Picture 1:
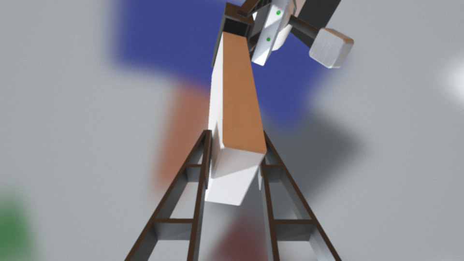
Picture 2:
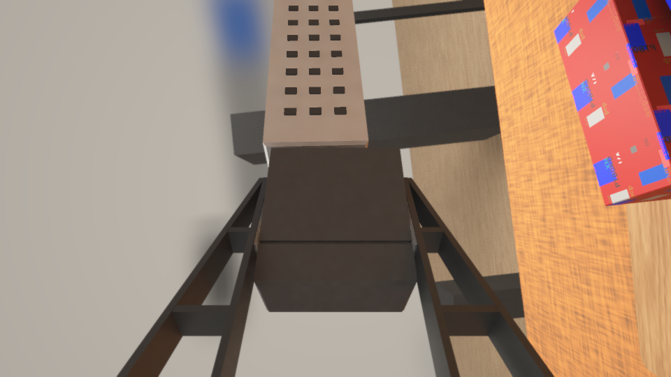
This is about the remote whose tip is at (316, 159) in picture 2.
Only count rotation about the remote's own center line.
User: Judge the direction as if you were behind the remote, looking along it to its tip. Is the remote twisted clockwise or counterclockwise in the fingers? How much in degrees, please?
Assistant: clockwise, 15°
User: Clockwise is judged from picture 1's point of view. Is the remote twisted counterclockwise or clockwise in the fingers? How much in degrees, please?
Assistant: clockwise, 15°
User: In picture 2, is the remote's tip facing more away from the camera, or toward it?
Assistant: toward
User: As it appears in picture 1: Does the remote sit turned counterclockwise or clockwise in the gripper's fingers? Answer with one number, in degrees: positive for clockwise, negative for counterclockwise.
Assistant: 15
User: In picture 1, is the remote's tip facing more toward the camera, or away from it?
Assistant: away
